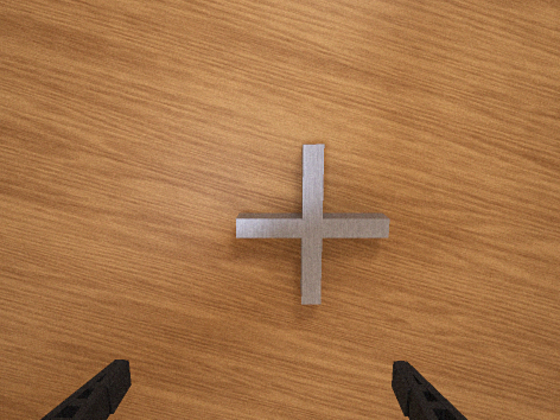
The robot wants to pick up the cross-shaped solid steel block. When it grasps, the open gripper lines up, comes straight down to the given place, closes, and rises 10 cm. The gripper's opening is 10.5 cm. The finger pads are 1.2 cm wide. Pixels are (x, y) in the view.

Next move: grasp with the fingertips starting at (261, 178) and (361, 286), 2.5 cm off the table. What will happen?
The fingers miss it, and close on air.
